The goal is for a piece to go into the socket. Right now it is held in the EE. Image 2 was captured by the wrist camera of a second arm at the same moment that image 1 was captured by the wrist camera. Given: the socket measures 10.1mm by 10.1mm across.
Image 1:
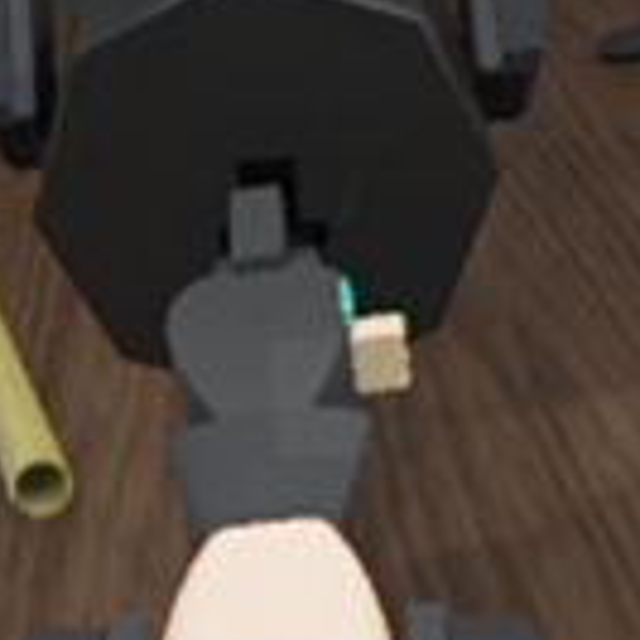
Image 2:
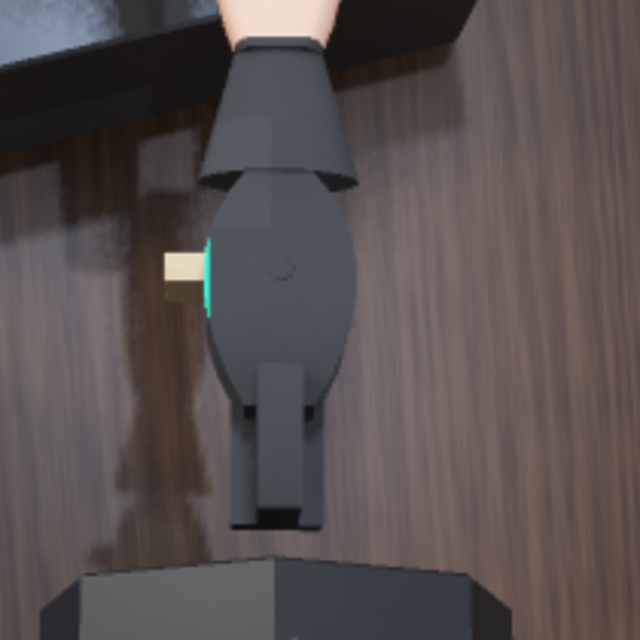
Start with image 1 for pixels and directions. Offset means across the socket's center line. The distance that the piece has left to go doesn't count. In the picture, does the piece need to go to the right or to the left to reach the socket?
It needs to go to the right.
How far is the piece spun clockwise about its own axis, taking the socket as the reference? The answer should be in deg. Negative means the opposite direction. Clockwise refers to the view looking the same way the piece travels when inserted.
-2.4
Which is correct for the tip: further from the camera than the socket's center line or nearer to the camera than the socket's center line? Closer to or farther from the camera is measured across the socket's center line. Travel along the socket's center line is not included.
nearer
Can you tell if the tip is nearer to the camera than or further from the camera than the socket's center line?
nearer
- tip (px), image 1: [262, 234]
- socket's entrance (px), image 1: [270, 210]
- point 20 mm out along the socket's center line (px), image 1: [275, 315]
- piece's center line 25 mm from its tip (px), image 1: [266, 380]
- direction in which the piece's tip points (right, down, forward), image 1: [-0.02, -0.56, 0.83]
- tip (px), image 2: [278, 519]
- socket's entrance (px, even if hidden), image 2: [269, 609]
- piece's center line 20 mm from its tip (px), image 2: [278, 312]
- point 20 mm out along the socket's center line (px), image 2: [270, 400]
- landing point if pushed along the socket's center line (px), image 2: [278, 606]
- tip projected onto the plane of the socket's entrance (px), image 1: [260, 195]
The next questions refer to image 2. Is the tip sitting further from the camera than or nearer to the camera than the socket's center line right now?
nearer
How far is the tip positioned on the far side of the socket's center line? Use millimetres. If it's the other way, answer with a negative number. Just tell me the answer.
-1.6
